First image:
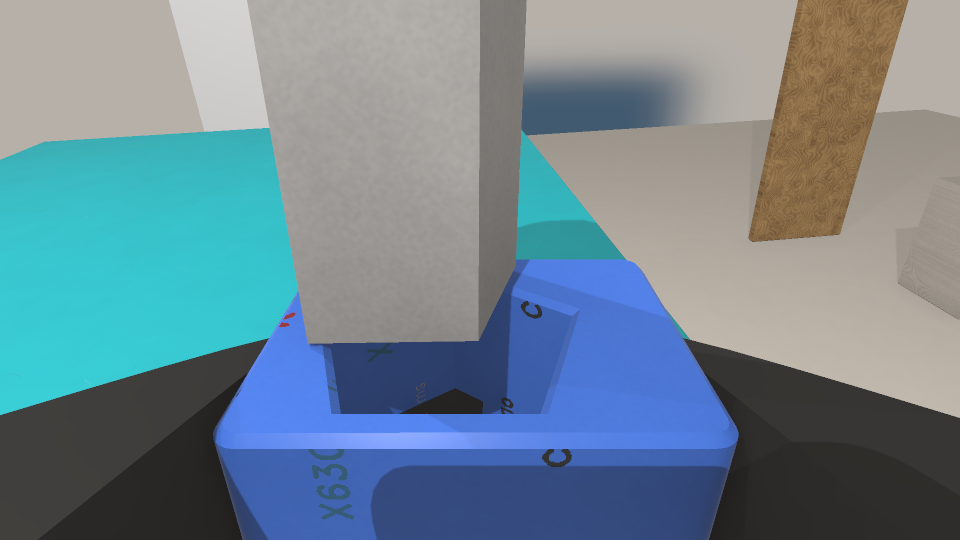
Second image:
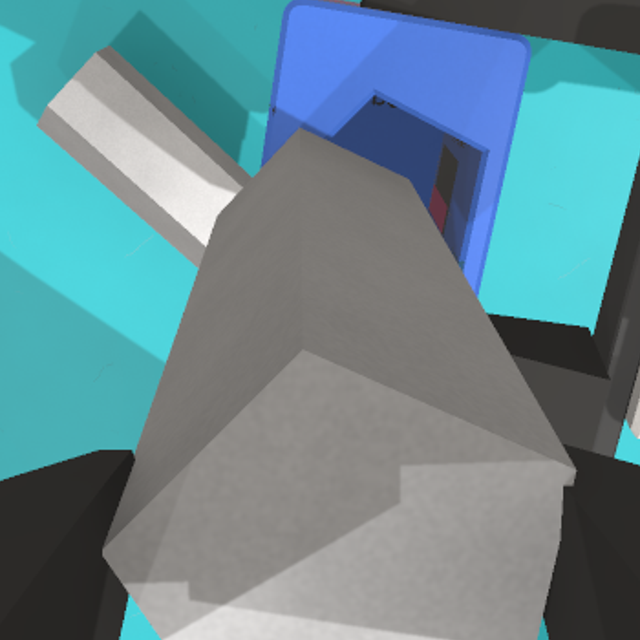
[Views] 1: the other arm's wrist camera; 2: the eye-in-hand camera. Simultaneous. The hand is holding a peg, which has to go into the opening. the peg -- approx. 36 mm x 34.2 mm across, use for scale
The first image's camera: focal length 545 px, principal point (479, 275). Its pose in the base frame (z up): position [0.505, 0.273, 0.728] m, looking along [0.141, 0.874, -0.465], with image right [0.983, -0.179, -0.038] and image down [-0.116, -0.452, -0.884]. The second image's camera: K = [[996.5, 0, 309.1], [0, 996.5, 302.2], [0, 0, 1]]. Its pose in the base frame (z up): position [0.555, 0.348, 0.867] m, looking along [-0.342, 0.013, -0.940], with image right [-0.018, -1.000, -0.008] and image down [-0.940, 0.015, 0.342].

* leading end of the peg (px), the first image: (403, 284)
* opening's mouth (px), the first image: (447, 332)
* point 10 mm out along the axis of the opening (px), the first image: (445, 266)
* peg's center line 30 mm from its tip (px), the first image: (389, 82)
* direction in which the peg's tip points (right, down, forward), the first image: [-0.01, 0.88, 0.48]
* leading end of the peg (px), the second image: (318, 227)
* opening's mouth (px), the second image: (388, 198)
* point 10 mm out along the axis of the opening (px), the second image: (392, 210)
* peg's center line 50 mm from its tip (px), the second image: (325, 311)
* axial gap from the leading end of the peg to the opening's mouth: 0.9 mm
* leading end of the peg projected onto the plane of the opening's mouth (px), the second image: (318, 226)
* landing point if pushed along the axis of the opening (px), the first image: (404, 290)
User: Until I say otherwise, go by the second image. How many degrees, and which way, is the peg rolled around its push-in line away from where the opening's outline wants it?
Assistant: 2° counterclockwise.
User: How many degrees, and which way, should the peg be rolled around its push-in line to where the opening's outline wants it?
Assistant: 2° clockwise.
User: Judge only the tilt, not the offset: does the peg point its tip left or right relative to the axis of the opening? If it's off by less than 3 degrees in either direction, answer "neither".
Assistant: neither
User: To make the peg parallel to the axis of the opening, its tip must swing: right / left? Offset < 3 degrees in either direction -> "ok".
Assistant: ok
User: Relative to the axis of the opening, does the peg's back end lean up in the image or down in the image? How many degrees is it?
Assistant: 0 degrees
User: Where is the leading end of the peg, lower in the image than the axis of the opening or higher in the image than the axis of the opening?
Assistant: lower
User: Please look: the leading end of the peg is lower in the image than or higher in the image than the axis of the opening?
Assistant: lower
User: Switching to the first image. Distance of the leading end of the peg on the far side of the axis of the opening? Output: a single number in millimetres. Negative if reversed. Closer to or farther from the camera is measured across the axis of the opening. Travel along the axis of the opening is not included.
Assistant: 12.7
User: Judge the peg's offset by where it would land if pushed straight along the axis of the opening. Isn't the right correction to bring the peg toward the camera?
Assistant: Yes
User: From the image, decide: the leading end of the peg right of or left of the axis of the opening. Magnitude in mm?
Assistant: left, 5.9 mm
